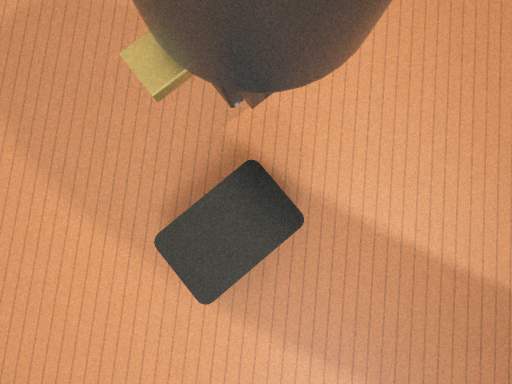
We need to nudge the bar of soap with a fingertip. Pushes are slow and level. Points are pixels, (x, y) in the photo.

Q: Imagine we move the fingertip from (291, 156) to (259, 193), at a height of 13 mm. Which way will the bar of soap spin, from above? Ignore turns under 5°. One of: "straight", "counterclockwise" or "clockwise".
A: straight
